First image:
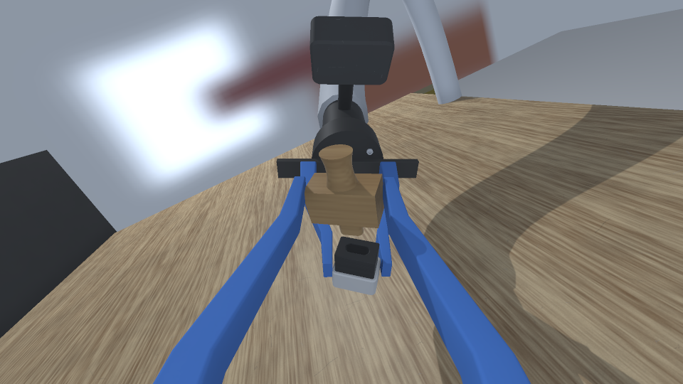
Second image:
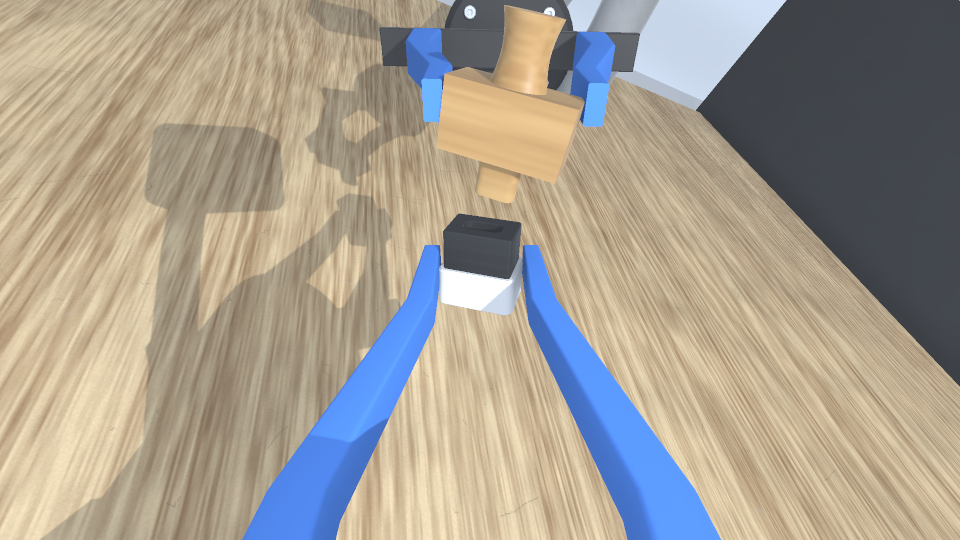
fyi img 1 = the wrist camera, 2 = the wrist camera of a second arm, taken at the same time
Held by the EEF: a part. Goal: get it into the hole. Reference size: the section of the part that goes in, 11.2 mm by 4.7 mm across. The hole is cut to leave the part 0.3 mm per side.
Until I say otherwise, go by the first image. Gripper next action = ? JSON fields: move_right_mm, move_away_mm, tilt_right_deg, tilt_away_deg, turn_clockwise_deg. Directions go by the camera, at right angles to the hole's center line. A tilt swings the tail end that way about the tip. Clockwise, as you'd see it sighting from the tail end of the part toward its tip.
{"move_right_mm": 2.7, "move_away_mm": -1.7, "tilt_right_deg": 9, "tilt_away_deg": -3, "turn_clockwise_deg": -2}
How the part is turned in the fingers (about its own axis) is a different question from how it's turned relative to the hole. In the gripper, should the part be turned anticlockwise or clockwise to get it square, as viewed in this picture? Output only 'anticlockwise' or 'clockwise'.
anticlockwise
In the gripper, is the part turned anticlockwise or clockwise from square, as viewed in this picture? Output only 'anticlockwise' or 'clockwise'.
clockwise
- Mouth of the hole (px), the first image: (357, 249)
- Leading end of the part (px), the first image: (352, 232)
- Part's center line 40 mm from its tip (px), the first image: (337, 158)
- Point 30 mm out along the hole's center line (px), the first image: (359, 202)
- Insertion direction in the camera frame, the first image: [0.01, 0.78, 0.62]
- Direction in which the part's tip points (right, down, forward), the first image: [0.17, 0.80, 0.57]
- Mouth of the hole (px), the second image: (483, 226)
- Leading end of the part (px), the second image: (493, 195)
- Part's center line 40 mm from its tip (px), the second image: (531, 28)
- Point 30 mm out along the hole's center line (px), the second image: (487, 116)
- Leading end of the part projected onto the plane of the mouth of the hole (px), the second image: (492, 229)
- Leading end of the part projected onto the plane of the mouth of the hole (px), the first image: (351, 246)
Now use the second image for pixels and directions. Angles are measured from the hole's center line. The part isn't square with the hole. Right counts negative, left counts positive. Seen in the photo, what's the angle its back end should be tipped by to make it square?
9°
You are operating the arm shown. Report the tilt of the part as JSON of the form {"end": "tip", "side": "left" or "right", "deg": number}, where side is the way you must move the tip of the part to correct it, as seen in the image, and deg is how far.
{"end": "tip", "side": "right", "deg": 9}
